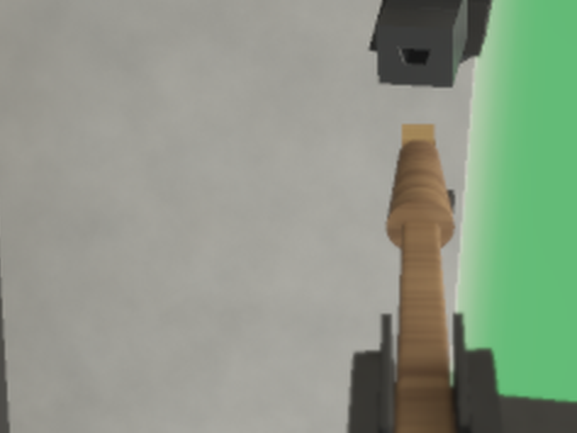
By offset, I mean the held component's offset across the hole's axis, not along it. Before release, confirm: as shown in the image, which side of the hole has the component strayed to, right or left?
Right

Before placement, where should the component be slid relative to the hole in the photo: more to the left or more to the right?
It should be slid more to the left.

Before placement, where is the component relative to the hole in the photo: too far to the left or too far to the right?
It's too far to the right.

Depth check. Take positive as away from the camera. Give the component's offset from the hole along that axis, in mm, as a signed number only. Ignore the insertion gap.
-3

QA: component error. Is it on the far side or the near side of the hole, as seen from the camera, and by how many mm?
Near side, 3 mm

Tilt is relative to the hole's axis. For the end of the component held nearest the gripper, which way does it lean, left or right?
right

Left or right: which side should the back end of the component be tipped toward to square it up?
Left
